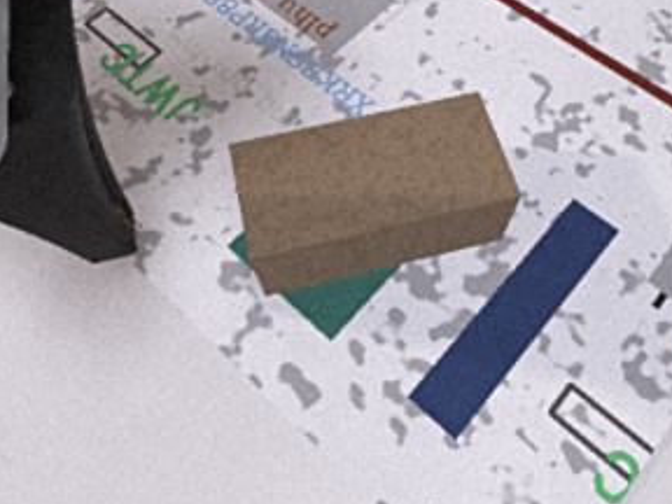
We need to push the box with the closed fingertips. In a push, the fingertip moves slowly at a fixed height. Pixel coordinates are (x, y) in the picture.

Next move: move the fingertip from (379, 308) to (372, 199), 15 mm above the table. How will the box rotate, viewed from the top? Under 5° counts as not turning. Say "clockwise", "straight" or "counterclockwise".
straight
